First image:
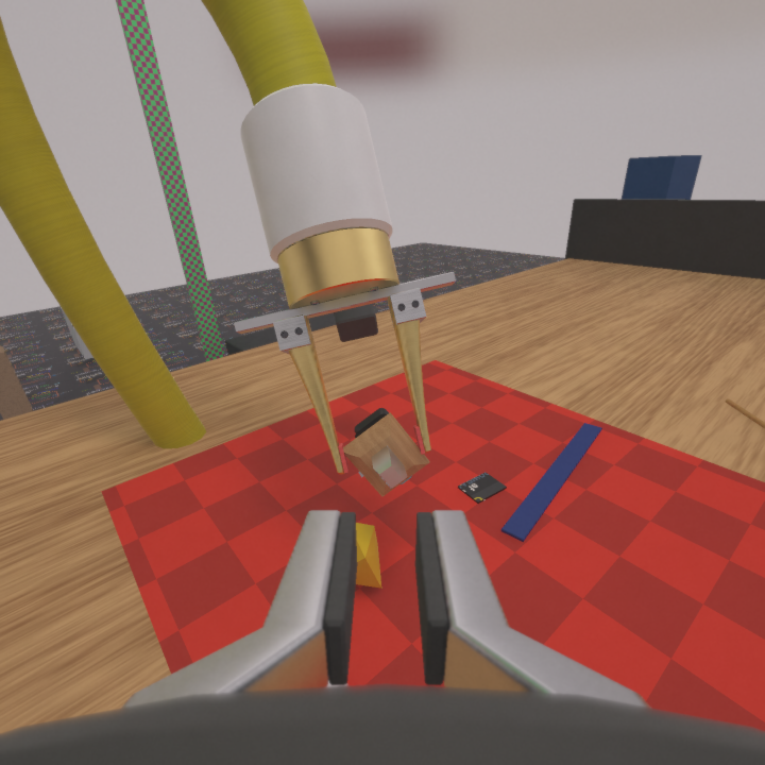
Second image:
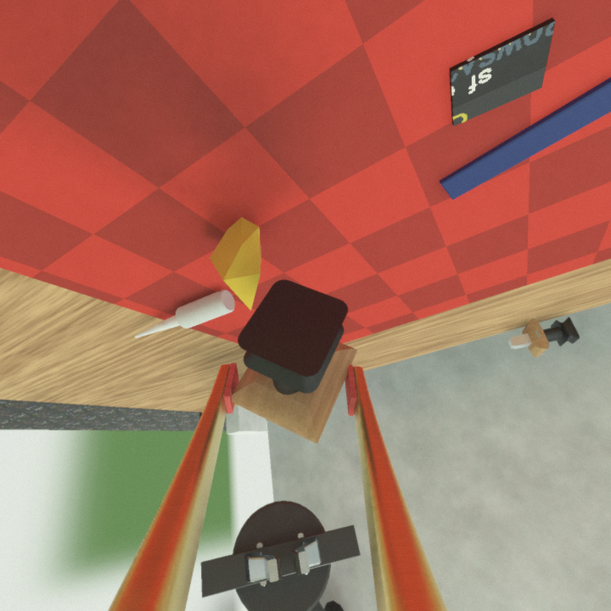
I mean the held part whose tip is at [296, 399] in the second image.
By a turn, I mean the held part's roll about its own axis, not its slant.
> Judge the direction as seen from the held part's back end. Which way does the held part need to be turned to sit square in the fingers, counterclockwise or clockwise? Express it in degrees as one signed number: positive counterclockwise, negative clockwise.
25
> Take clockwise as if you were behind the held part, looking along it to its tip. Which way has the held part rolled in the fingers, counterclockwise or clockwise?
Clockwise
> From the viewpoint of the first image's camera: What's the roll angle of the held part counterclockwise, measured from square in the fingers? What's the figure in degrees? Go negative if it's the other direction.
25
